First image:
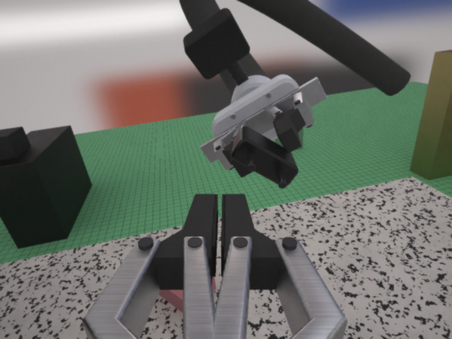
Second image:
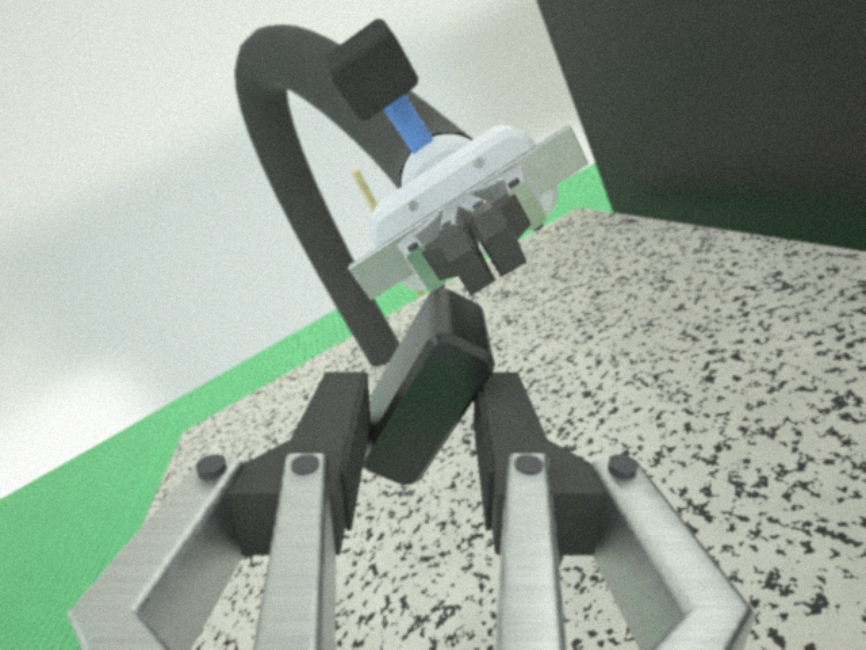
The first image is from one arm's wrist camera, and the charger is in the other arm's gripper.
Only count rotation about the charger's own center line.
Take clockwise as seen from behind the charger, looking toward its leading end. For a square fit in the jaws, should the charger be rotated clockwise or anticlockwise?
anticlockwise
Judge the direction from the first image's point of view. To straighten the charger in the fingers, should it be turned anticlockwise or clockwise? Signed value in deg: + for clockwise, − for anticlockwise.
28.2
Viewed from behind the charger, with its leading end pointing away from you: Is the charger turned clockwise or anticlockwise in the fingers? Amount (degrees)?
clockwise, 28.2°
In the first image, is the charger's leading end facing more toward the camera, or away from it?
toward
